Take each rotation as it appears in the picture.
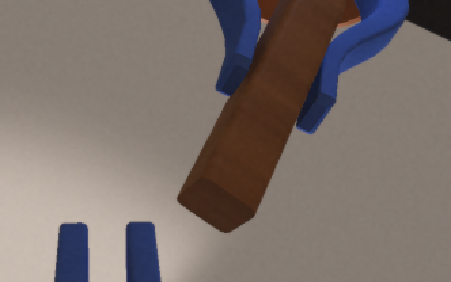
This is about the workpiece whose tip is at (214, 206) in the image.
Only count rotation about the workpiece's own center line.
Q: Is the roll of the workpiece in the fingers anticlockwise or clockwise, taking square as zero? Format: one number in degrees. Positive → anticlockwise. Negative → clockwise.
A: -9
